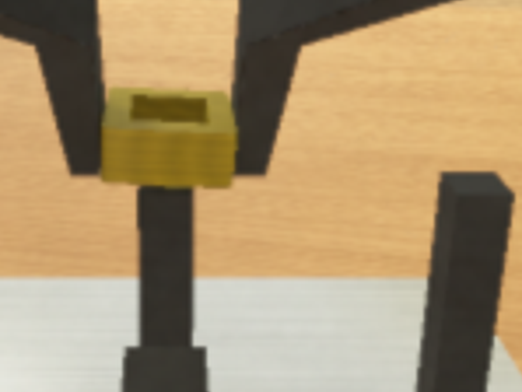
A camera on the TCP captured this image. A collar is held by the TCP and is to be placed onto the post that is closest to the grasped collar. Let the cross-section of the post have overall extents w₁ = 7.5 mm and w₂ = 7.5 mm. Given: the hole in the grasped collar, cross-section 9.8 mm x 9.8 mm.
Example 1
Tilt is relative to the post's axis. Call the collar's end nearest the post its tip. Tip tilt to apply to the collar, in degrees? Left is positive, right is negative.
-3°

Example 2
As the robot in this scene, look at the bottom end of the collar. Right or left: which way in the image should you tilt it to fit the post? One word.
right

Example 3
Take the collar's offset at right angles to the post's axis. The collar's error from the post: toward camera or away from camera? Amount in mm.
Toward camera, 3 mm.

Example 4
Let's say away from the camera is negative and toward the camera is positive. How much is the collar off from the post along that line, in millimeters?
+3 mm
